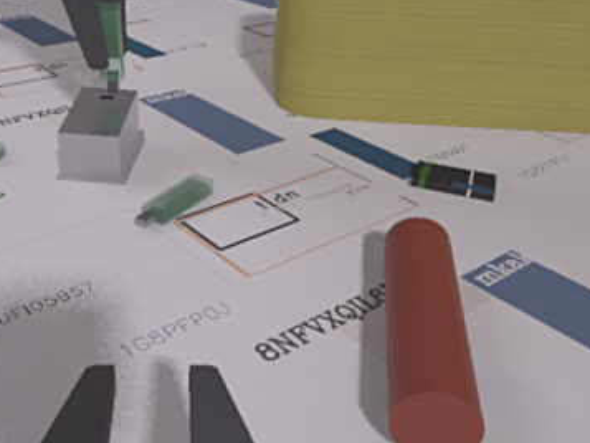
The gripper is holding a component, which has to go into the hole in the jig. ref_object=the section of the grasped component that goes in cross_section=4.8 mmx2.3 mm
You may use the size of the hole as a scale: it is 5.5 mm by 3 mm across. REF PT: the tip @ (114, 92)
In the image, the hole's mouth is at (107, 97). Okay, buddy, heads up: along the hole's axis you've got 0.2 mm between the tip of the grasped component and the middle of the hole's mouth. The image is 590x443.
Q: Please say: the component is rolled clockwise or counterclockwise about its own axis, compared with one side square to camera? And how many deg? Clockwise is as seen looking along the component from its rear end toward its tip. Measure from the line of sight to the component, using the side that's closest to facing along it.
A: Unclear from this view: probably between 73° clockwise and 6° clockwise. I'd look again from closer, or from another side.
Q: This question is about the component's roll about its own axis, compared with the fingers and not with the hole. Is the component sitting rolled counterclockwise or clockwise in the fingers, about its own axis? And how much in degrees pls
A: Unclear from this view: probably between 11° clockwise and 56° counterclockwise. I'd look again from closer, or from another side.
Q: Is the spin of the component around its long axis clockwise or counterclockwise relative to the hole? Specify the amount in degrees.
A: Can't tell exactly from this view: somewhere between 57° clockwise and 10° counterclockwise. A closer look or another angle would help.
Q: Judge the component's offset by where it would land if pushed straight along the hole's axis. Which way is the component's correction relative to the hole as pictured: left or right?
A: Left
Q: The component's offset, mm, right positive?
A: 3 mm
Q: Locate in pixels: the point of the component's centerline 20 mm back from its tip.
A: (110, 49)
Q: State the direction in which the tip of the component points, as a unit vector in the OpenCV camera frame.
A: [0.02, 0.79, 0.62]
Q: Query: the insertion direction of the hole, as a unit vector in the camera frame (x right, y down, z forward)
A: [0.00, 0.83, 0.57]
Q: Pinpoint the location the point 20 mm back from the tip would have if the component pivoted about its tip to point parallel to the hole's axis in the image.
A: (111, 48)
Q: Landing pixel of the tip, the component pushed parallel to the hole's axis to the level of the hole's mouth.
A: (114, 93)
